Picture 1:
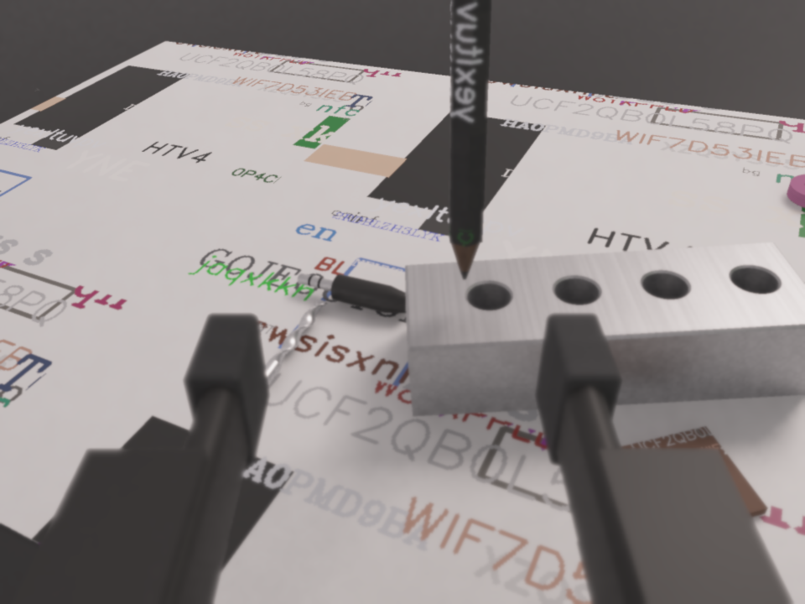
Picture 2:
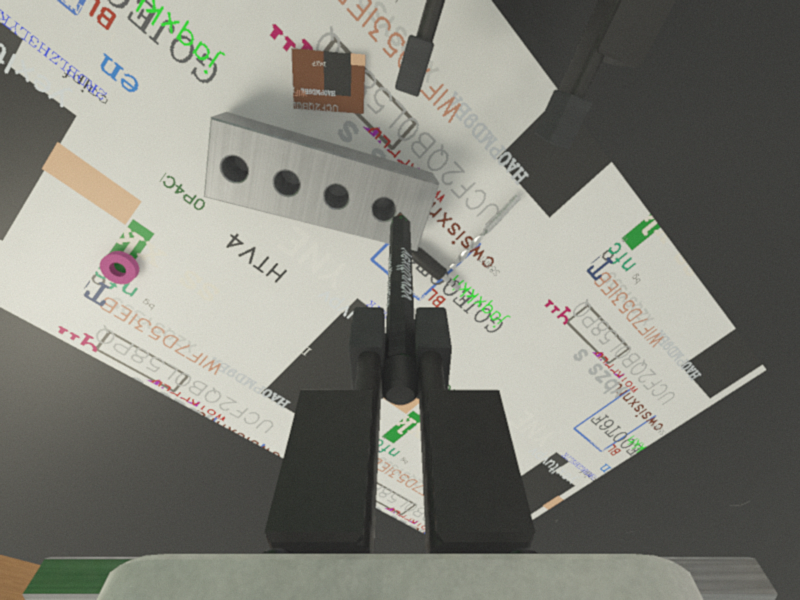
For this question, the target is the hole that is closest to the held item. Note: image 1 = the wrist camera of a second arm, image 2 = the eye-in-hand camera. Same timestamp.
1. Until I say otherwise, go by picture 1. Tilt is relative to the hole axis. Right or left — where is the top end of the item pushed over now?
It is pushed over to the right.
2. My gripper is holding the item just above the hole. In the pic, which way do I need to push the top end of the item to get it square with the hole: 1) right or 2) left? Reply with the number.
2
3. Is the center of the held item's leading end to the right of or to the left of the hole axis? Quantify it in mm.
6.1 mm left
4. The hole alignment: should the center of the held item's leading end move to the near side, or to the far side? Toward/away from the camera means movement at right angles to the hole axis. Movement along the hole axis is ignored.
Far side
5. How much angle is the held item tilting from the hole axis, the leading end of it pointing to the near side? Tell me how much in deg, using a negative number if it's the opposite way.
8
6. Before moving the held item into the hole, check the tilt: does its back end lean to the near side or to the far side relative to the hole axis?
Far side
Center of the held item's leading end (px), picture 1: (464,279)
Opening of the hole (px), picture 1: (488,295)
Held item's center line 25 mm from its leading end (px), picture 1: (466,183)
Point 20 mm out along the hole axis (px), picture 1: (490,230)
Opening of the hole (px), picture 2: (384,209)
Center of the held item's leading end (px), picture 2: (400,212)
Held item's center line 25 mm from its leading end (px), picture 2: (400,238)
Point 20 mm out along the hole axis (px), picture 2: (386,223)
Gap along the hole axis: 7.7 mm
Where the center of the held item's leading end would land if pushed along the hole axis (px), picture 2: (398,208)
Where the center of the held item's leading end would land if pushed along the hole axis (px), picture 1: (464,303)
